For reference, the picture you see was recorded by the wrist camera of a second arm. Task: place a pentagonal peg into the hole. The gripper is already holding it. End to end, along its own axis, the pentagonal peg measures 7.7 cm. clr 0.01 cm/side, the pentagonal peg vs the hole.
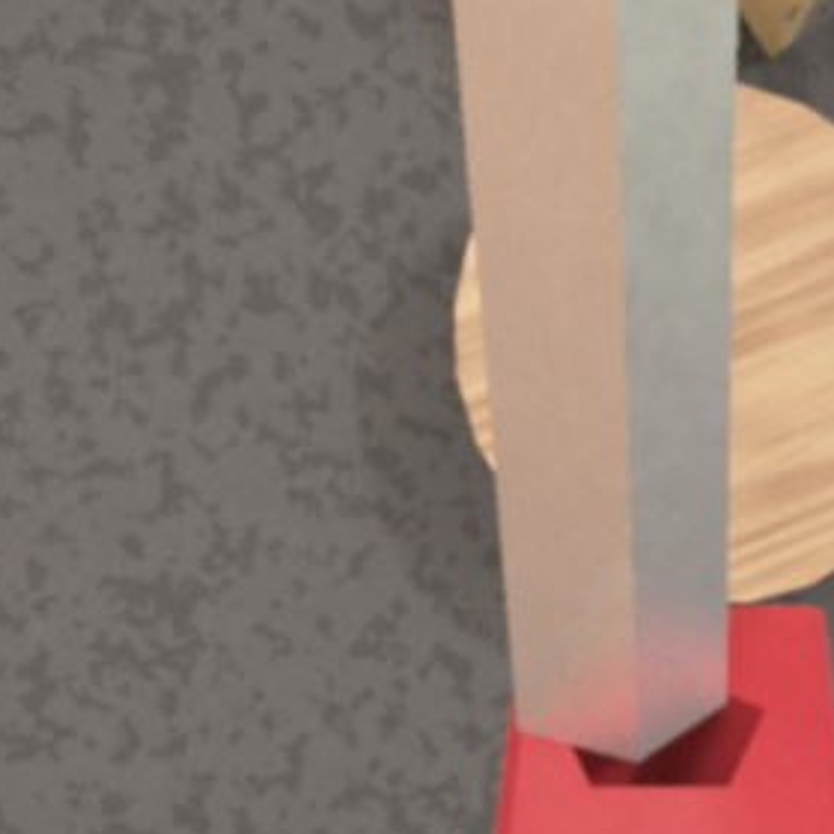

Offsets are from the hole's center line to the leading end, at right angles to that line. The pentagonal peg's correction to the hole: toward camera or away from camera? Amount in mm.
Toward camera, 4.8 mm.
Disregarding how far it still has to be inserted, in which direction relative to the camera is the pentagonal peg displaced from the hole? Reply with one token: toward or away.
away
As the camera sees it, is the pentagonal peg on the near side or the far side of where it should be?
the far side
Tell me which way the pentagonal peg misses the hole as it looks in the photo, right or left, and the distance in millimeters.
Left, 3.8 millimeters
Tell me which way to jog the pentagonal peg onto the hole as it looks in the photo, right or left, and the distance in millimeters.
Right, 3.8 millimeters
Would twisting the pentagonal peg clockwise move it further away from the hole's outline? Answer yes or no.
Yes
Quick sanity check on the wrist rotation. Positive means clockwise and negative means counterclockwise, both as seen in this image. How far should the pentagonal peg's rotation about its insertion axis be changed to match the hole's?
-24°
